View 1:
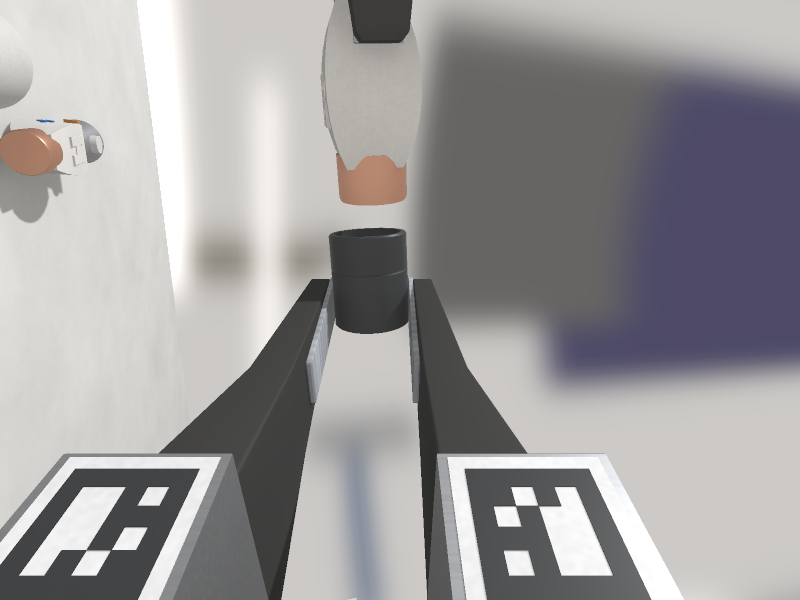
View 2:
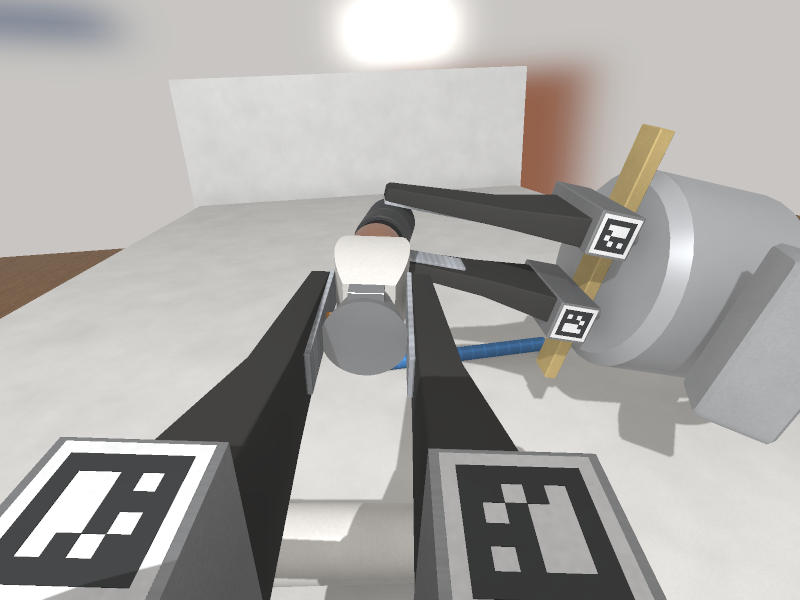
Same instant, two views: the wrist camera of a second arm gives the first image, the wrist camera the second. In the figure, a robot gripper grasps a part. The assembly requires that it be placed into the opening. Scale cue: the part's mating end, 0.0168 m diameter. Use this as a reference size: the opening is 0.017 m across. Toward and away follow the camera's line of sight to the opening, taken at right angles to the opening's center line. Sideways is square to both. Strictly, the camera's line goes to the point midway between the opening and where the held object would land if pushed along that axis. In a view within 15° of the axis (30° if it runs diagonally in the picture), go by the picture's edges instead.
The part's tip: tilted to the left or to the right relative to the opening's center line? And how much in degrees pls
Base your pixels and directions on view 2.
Left, 8°

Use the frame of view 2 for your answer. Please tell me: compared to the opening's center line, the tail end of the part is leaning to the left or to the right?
Right

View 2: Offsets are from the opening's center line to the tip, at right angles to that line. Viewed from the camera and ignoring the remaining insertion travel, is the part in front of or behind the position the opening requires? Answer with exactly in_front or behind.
in_front

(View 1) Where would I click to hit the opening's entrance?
(367, 232)

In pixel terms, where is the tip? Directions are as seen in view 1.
(373, 198)

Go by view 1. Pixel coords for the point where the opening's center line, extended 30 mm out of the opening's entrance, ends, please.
(360, 104)

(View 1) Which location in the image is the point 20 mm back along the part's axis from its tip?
(369, 111)

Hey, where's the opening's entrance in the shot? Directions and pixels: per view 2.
(380, 242)

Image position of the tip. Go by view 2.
(376, 245)

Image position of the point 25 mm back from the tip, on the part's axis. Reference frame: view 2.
(372, 278)

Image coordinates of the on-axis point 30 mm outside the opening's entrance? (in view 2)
(362, 278)

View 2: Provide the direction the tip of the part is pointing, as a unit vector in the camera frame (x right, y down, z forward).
[0.01, -0.49, 0.87]

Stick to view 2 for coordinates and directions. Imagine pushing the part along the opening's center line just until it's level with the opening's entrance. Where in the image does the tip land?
(380, 237)

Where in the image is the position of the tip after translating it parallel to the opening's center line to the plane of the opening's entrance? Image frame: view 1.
(375, 231)

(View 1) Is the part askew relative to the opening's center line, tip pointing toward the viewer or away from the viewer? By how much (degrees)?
Away, 8°

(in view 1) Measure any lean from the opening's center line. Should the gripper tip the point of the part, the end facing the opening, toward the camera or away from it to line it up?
Toward the camera

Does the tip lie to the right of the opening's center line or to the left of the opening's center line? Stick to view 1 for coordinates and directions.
Right

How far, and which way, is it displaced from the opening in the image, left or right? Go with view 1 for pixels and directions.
2.0 mm right
